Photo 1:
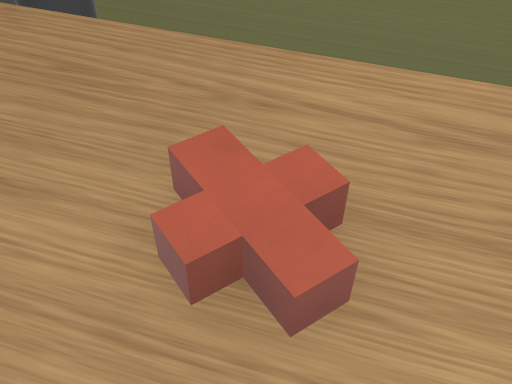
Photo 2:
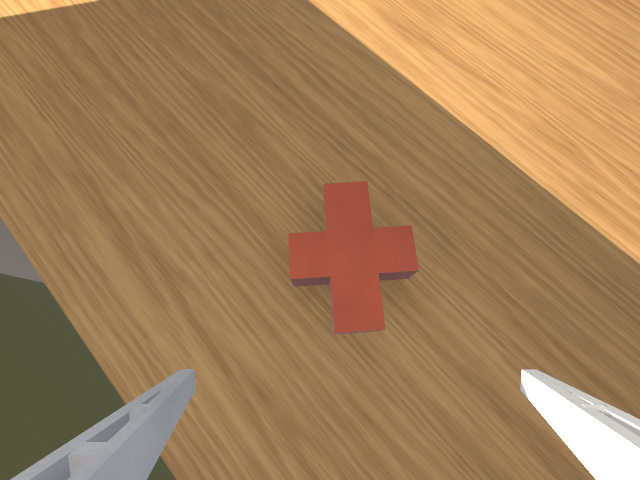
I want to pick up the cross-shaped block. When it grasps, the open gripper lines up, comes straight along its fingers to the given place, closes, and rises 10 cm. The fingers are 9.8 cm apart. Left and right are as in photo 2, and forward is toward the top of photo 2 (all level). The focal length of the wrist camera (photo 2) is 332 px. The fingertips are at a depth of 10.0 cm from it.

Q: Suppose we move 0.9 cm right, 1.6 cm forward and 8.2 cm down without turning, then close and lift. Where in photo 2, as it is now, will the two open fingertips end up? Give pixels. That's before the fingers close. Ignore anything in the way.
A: [269, 332] and [447, 332]

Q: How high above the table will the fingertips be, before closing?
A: 2.9 cm

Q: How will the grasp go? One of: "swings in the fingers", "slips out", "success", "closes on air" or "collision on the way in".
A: closes on air

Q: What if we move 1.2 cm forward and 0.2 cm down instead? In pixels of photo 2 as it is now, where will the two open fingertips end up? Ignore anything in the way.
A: [201, 337] and [510, 336]

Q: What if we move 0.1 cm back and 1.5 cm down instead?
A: [211, 377] and [496, 377]

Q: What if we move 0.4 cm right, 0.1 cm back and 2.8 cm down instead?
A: [231, 374] and [490, 374]

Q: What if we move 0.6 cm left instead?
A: [175, 379] and [499, 379]

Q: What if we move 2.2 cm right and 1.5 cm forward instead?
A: [269, 327] and [582, 327]

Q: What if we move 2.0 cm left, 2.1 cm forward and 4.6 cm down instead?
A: [194, 319] and [410, 318]
